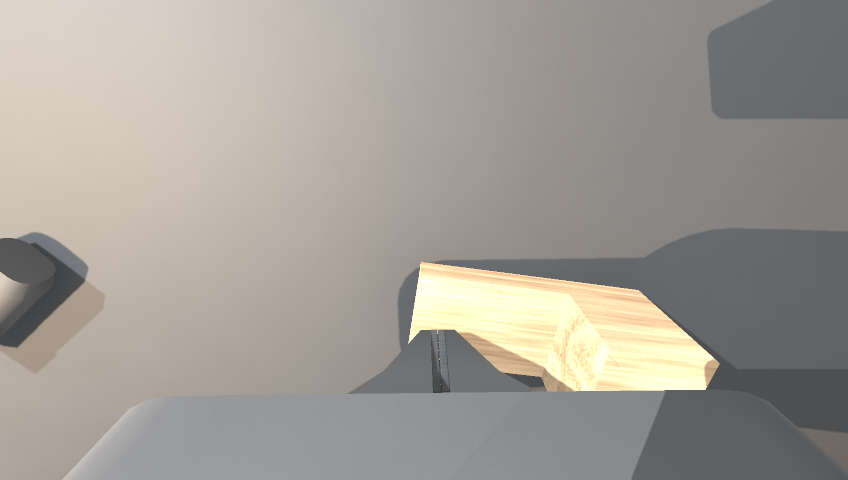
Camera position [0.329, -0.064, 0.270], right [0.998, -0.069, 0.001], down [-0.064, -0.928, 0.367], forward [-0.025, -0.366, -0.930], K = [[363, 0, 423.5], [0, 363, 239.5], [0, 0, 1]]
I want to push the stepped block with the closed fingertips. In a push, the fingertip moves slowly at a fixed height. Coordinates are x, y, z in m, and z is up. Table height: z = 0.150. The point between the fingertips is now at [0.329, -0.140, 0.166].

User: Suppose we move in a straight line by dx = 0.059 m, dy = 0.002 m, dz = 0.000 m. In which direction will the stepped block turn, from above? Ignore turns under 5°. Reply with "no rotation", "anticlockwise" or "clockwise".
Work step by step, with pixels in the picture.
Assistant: The push goes from [437, 334] to [611, 319].
In the picture, it goes mostly right.
The center of mass is at [568, 348].
The push's line passes above the center of mass.
Pushing right, above the center of mass, turns it clockwise.
Answer: clockwise
